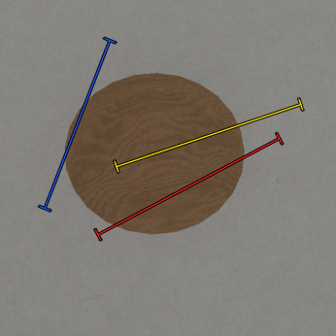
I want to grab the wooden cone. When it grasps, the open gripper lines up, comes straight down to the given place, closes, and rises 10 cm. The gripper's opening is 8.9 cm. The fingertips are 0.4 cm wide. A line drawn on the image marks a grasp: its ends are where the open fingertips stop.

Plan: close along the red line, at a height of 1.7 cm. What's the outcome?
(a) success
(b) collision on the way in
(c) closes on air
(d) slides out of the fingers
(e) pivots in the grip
c
